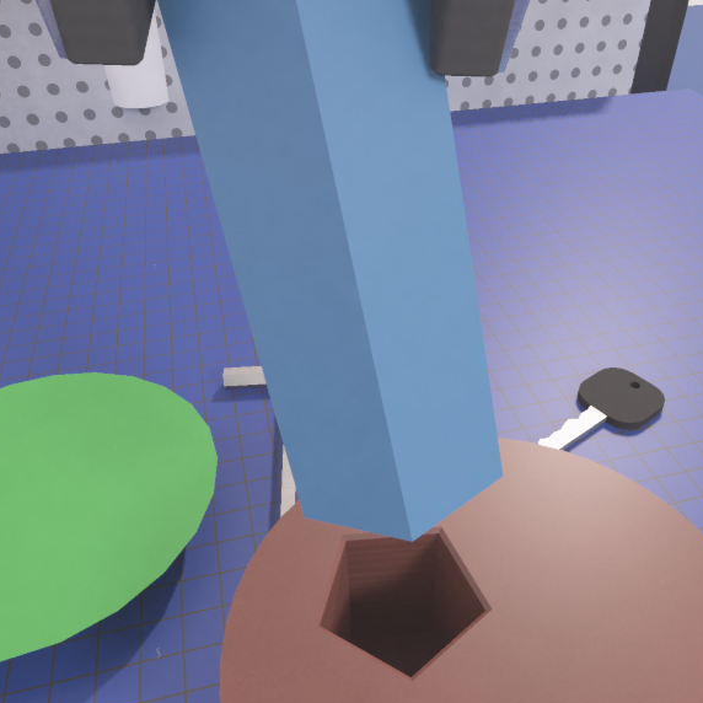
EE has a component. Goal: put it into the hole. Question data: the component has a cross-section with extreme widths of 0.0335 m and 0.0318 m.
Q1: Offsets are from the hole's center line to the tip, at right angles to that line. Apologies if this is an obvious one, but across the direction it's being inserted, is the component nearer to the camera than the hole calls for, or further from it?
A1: nearer
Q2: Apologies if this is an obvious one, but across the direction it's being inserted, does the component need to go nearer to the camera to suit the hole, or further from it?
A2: further
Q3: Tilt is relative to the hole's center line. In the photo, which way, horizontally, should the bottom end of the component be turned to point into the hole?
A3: Left
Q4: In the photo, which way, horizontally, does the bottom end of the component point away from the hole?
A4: Right
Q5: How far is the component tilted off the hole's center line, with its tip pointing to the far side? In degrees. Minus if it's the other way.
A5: -16.3
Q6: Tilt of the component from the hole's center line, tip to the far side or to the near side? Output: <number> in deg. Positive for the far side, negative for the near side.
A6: -16.3
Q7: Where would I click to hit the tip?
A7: (400, 479)
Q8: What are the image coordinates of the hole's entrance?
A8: (400, 591)
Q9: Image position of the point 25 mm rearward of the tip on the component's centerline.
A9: (371, 346)
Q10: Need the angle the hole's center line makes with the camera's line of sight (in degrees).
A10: 32.5°
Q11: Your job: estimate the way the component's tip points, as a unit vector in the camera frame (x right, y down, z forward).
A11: [0.19, 0.91, 0.38]
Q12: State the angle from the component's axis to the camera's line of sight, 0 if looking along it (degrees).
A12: 58.4°
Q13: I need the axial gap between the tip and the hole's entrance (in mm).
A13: 35.6 mm
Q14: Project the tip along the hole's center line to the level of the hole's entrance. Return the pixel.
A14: (397, 595)
